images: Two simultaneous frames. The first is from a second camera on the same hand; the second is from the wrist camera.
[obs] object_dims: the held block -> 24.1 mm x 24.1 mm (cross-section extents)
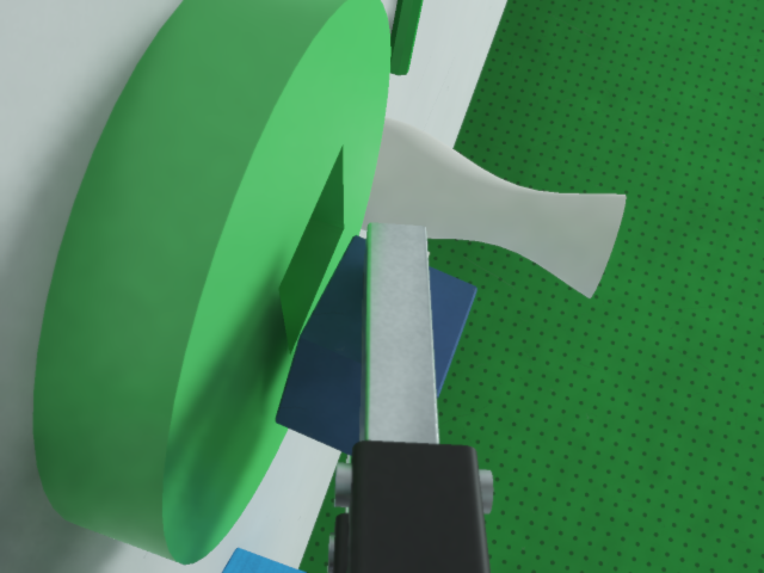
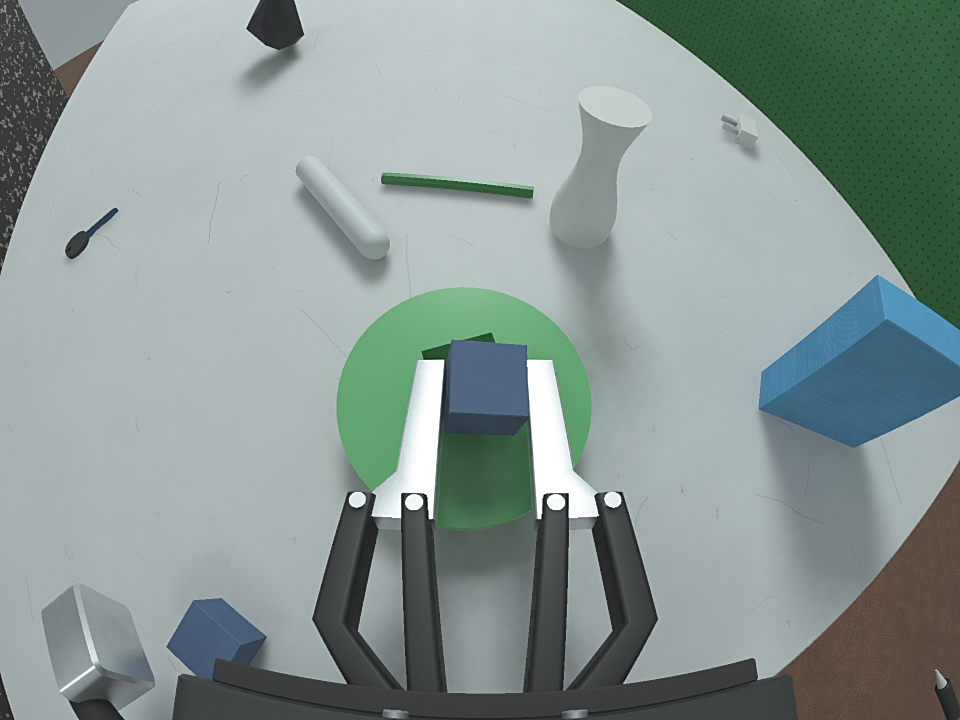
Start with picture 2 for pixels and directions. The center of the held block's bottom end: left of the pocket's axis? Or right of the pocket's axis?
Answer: right

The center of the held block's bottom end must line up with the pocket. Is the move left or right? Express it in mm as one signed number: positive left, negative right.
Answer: +4.6

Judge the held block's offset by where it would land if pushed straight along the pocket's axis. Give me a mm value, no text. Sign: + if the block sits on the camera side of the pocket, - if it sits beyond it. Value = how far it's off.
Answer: 12.1

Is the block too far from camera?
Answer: No

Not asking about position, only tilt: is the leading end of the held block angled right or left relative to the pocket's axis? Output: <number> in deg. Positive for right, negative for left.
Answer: -7

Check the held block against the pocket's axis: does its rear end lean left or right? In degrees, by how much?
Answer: 7° right

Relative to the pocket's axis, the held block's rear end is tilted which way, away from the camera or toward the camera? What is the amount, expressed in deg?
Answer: 0°

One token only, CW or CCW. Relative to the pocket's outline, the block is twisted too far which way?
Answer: CW

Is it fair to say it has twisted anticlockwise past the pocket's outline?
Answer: No
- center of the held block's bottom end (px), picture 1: (313,328)
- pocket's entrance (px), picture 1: (315,254)
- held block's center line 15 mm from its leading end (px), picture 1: (396,364)
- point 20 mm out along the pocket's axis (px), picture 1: (425,290)
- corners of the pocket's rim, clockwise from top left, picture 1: (342,144), (344,228), (290,355), (278,288)
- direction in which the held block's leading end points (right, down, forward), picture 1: [-0.92, -0.40, 0.03]
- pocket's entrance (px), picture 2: (467,373)
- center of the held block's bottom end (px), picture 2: (478,401)
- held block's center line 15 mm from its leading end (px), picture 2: (486,385)
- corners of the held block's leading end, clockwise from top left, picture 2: (445,367), (511,371), (513,436), (443,432)
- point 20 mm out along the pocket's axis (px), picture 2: (468,349)
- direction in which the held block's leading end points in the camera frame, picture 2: [-0.16, 0.41, 0.90]
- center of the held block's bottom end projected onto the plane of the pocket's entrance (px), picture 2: (478,405)
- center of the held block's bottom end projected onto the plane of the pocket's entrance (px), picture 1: (287,319)
